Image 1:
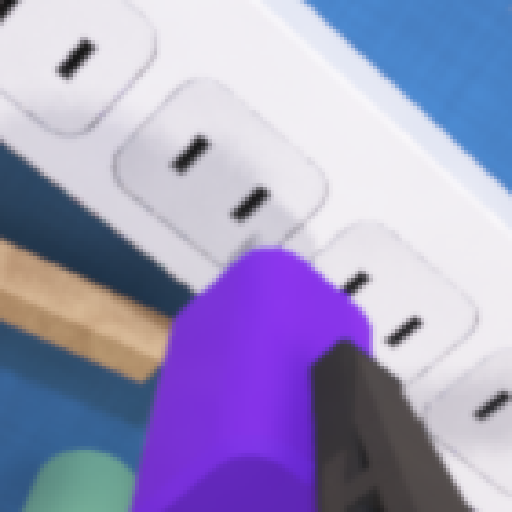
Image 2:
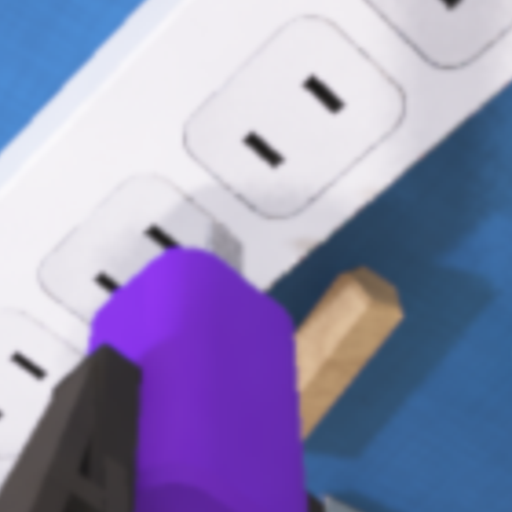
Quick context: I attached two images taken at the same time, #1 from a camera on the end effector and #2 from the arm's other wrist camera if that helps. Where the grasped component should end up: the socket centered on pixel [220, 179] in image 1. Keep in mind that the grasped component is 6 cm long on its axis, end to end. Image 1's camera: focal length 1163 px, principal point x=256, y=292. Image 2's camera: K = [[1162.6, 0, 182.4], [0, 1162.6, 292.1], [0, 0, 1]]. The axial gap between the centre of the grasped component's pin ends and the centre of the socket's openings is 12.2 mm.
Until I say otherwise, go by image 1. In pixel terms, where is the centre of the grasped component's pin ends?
x=276, y=271

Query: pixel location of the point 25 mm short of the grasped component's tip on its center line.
x=268, y=363

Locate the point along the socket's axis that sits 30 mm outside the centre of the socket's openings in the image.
x=209, y=277

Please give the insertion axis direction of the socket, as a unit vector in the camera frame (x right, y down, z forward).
[0.02, -0.52, 0.85]

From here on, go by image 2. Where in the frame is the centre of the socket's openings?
x=138, y=265

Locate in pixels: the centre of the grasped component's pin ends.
x=195, y=258

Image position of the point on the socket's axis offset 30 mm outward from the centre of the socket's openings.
x=127, y=376

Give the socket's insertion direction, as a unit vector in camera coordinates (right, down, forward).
[0.02, -0.55, 0.83]

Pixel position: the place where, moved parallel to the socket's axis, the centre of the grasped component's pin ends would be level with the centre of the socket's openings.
x=196, y=218

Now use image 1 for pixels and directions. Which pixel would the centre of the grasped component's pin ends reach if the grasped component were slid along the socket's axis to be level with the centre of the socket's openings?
x=277, y=233

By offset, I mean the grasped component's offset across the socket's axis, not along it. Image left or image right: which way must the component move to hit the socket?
Image left

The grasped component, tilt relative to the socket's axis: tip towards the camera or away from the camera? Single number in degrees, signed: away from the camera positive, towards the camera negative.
1

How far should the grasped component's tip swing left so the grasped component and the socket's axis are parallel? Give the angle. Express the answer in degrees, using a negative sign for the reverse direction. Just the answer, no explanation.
2

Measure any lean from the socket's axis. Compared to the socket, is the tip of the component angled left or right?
Right.

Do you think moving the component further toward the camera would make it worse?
No

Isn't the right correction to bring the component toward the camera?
Yes
